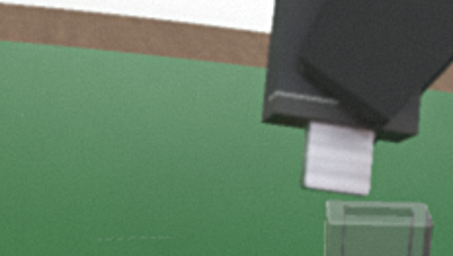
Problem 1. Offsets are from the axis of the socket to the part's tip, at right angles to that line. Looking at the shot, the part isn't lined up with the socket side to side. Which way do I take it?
Right
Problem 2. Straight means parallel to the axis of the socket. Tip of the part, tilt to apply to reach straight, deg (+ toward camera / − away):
-30°
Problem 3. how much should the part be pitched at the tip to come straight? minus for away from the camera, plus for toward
-30°
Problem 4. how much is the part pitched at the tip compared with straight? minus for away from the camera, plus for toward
+30°
